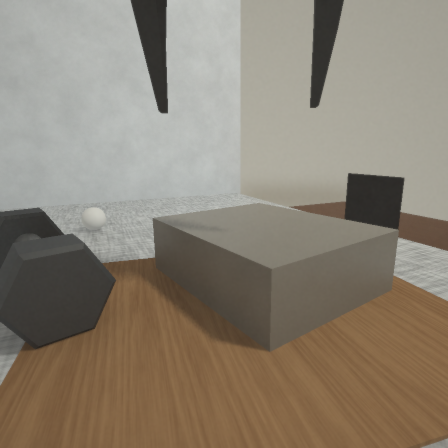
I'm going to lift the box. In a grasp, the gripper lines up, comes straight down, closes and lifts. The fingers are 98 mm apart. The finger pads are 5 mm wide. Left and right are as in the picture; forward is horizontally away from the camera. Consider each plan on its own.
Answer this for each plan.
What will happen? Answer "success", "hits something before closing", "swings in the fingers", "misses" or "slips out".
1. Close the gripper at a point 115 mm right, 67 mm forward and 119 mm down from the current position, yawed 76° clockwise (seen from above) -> hits something before closing
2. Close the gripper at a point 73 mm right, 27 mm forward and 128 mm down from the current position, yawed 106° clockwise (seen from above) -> hits something before closing
